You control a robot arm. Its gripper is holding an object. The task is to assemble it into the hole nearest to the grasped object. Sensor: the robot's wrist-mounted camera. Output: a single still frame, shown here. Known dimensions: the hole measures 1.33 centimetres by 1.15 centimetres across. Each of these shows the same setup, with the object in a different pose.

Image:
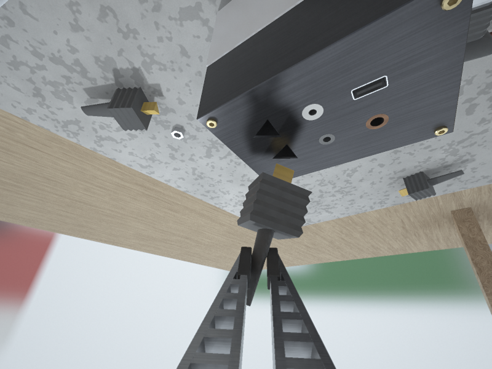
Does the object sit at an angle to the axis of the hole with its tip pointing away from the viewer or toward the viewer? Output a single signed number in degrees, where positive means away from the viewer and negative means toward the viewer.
-7
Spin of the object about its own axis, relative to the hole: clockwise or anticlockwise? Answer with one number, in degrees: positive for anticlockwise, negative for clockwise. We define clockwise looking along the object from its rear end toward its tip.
39
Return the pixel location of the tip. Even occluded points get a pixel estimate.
[283, 168]
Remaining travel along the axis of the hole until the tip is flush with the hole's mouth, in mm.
6.2 mm

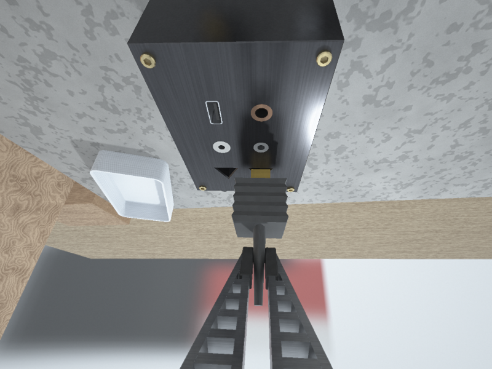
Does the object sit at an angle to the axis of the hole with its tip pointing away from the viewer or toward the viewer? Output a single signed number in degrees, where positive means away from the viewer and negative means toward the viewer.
0
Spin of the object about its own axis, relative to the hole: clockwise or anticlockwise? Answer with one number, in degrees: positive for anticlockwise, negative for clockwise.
0
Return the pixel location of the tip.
[260, 172]
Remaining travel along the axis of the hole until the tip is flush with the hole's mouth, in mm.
0.2 mm

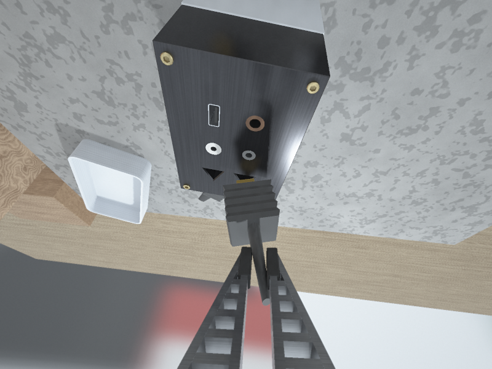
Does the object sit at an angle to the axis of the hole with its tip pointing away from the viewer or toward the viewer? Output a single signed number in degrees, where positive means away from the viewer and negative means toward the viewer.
8
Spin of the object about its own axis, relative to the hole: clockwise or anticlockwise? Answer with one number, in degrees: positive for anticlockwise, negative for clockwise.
9
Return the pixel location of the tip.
[245, 182]
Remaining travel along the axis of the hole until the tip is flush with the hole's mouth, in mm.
4.3 mm

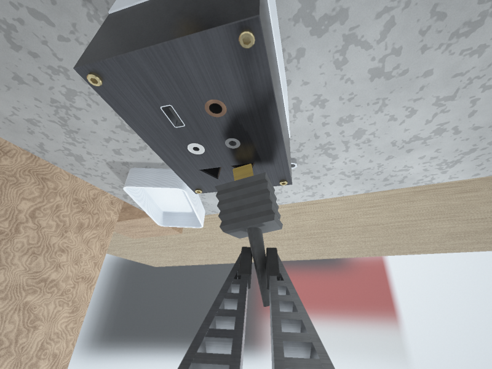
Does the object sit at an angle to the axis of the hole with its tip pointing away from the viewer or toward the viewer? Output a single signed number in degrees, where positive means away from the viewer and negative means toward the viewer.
-7
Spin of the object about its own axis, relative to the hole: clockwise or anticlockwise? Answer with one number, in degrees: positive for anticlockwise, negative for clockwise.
1
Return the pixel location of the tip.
[243, 168]
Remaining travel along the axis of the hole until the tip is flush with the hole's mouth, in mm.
2.0 mm

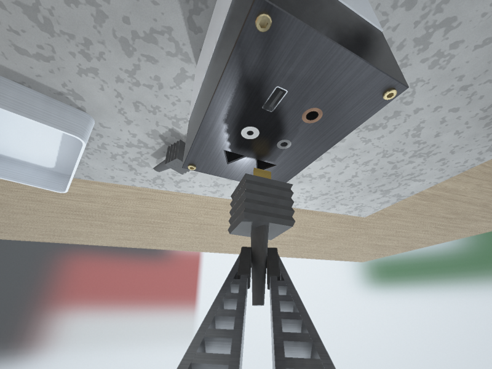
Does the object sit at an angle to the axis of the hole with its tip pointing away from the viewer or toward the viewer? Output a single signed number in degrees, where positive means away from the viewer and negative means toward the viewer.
1
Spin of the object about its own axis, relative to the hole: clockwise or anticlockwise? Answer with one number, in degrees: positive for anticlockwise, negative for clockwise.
7
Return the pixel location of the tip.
[260, 172]
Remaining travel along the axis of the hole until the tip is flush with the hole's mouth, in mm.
5.7 mm
